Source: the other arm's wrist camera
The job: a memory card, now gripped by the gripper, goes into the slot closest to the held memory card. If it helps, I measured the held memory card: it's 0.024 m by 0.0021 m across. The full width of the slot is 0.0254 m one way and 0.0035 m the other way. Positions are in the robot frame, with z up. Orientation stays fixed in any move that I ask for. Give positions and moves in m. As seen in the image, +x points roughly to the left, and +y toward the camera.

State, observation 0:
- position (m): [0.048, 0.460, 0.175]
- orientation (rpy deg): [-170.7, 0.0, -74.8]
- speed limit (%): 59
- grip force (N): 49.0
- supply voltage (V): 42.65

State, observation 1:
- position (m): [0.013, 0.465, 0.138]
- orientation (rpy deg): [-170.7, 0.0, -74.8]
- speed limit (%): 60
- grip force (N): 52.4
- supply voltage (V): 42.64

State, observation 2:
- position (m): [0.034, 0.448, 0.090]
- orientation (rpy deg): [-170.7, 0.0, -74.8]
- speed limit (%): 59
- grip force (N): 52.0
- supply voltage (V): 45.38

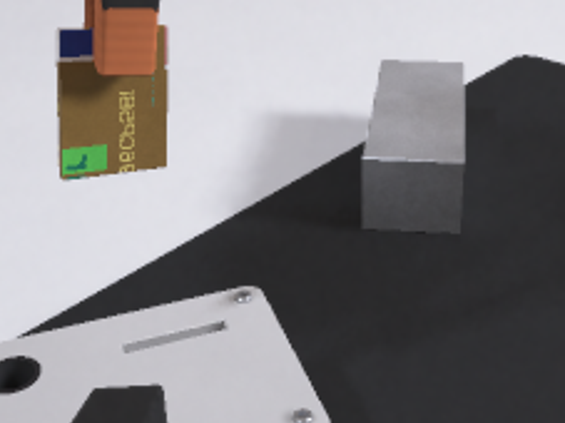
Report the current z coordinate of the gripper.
0.090 m
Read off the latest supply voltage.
45.38 V
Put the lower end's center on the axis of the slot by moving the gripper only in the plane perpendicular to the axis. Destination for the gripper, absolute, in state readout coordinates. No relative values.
[0.025, 0.446, 0.090]
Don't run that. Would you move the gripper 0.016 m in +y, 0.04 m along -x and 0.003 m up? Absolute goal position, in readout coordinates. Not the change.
[-0.006, 0.464, 0.093]
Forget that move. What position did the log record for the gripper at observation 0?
[0.048, 0.460, 0.175]
